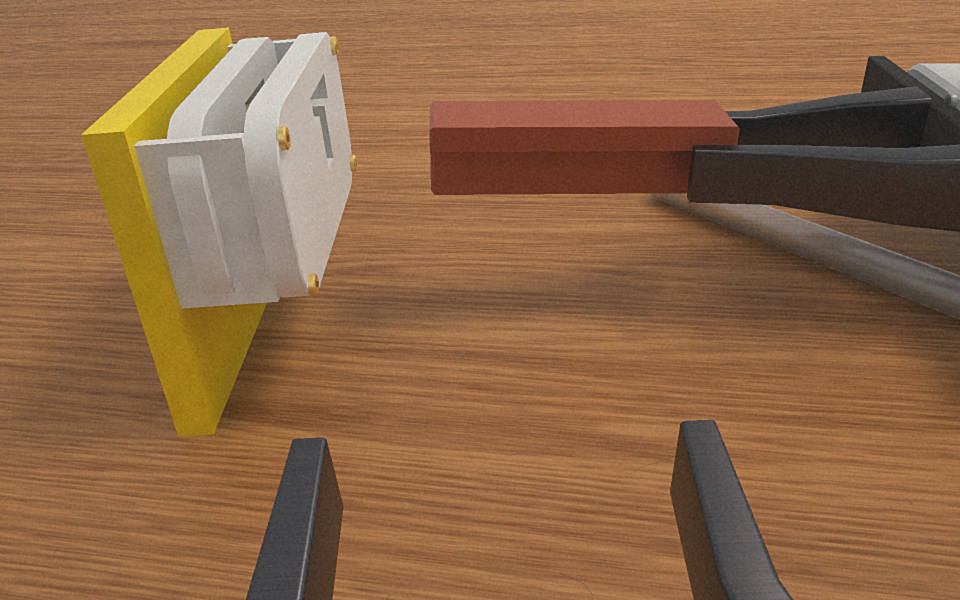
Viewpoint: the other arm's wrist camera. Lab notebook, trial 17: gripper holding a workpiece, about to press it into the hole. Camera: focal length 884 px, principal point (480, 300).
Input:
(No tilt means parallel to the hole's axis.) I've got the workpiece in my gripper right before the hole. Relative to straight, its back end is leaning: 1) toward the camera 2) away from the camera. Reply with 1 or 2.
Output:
2
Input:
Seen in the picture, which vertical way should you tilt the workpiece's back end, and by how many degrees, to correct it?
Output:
Up, 4°
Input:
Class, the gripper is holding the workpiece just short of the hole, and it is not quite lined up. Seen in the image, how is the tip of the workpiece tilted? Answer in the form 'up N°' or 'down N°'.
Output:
up 4°
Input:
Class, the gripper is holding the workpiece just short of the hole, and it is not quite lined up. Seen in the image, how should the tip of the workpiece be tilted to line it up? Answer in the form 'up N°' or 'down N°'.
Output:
down 4°
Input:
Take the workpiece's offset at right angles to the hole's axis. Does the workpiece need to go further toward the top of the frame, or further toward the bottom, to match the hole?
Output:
Further toward the top
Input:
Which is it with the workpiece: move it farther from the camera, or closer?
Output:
Move it closer to the camera, 3.0 mm.
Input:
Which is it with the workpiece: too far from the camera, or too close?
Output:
Too far from the camera, 3.0 mm.
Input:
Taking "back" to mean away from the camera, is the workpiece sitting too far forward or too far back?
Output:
too far back
